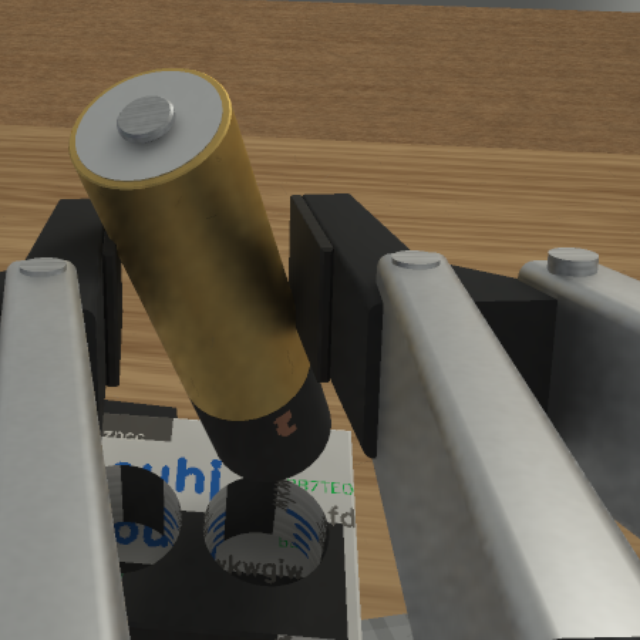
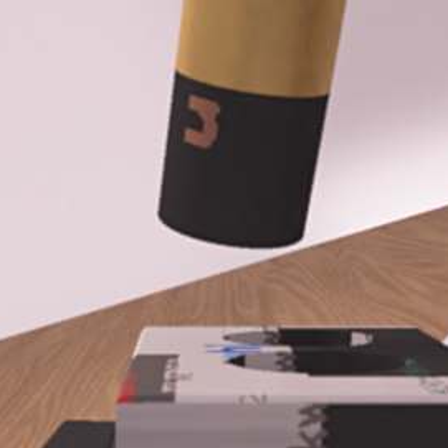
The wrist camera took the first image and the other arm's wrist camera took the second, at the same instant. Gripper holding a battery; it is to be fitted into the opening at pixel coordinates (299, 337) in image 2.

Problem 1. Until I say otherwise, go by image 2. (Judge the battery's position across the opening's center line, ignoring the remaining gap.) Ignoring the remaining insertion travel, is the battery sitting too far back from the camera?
No.

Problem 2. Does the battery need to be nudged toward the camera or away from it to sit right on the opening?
Away from it

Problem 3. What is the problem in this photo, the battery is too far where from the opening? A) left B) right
A

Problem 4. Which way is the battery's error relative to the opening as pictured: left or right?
Left

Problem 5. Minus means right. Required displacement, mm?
-8.7 mm

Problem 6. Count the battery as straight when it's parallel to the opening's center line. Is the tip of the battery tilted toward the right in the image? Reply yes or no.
no

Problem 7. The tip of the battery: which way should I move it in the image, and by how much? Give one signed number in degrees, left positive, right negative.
-9°

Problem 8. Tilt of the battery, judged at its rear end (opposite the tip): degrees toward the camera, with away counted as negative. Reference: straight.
15°

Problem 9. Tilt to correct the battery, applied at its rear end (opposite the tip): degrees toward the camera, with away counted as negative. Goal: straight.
-15°

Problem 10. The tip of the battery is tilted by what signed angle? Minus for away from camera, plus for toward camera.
-15°
